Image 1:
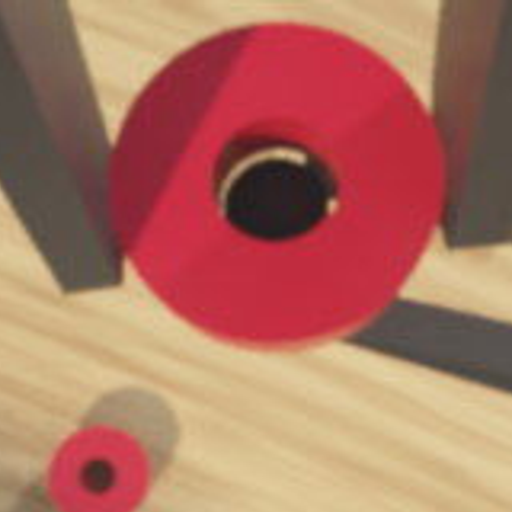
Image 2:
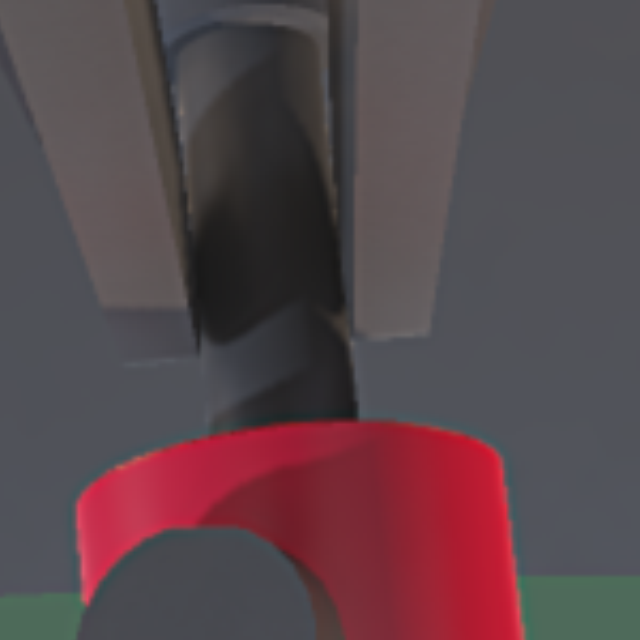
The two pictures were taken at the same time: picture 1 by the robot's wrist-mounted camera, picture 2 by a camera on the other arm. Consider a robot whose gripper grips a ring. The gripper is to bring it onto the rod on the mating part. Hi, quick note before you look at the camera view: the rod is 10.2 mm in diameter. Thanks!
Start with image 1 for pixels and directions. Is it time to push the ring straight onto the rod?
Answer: Yes. It's lined up and straight, so guide it straight on.
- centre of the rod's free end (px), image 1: (275, 207)
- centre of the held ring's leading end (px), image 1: (278, 207)
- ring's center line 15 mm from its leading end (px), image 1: (276, 183)
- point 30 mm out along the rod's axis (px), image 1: (269, 154)
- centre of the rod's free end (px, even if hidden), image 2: (290, 486)
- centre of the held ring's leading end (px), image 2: (289, 487)
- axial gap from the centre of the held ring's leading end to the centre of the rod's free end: 0 mm
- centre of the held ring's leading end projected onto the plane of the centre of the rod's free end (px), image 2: (288, 485)
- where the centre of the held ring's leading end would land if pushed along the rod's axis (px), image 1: (278, 207)
